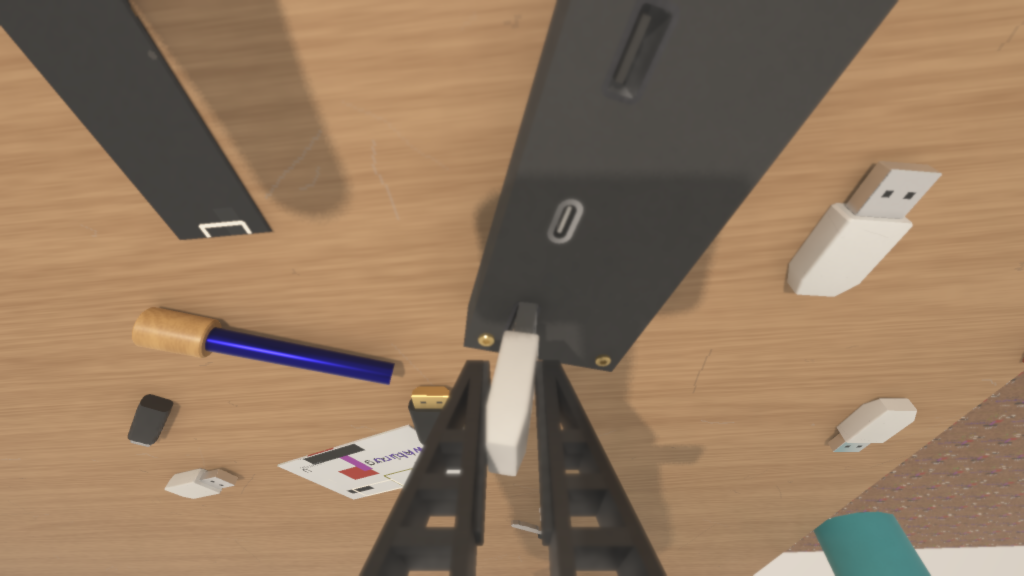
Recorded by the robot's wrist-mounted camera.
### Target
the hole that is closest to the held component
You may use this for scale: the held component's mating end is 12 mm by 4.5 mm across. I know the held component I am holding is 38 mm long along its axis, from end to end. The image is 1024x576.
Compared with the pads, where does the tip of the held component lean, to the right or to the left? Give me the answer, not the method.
Right

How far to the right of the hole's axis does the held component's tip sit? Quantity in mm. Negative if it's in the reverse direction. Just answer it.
+1.8

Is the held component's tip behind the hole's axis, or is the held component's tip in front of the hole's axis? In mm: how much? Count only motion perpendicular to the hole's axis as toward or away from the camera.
3.2 mm in front

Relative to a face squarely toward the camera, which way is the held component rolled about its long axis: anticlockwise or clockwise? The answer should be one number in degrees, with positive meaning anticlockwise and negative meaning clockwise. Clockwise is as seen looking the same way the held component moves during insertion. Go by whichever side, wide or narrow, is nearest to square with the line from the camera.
+6

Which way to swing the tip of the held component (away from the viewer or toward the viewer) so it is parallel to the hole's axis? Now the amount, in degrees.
3° toward

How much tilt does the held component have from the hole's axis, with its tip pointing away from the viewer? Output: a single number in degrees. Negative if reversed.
+3

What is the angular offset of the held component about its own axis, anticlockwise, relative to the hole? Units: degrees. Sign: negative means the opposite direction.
+16

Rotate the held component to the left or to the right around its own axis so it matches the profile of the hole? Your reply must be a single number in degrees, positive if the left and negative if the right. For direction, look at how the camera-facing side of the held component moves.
-16

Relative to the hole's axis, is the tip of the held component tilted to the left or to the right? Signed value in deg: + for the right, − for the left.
+9

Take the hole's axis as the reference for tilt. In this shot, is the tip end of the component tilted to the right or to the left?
It's tilted to the right.
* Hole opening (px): (521, 321)
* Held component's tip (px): (527, 319)
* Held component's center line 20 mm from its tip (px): (515, 383)
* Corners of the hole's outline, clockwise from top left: (518, 303), (537, 307), (523, 338), (505, 334)
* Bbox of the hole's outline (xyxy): [505, 303, 537, 338]
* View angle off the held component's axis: 45°
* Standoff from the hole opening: 2.1 mm
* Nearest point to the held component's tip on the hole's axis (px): (521, 327)
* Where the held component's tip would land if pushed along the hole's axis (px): (527, 313)
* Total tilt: 9°
